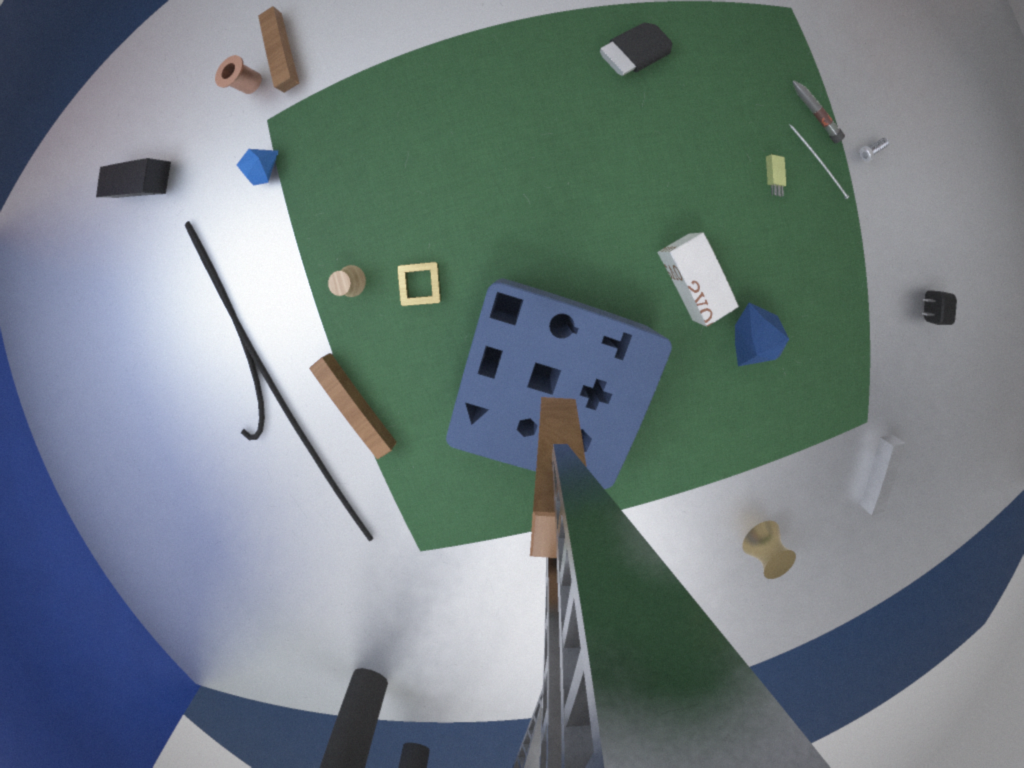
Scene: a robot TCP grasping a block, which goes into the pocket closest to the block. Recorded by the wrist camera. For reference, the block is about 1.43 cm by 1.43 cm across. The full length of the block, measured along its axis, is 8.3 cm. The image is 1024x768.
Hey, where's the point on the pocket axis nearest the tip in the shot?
[550, 421]

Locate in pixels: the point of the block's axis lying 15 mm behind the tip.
[557, 427]

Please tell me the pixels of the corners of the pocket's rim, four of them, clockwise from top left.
[535, 362], [561, 370], [552, 394], [526, 387]

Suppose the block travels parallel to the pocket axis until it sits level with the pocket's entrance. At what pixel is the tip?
[549, 372]

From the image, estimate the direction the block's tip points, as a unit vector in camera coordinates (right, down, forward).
[0.09, -0.30, 0.95]

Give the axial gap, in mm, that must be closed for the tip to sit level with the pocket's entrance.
62 mm

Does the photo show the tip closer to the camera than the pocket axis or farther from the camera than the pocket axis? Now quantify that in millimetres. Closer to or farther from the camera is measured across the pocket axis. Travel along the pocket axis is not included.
3 mm closer

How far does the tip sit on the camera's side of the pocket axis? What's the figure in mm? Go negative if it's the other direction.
+3

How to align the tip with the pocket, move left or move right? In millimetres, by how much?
4 mm left

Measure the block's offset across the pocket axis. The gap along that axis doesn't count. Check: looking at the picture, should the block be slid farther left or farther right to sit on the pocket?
Farther left

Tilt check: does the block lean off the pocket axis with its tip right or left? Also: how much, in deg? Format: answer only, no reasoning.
3 deg right

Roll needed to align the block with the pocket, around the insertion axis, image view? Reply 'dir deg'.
cw 15

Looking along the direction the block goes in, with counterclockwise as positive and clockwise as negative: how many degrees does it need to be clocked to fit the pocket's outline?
-15°

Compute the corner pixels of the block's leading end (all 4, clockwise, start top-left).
[542, 398], [573, 399], [571, 428], [541, 426]

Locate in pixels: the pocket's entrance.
[544, 378]
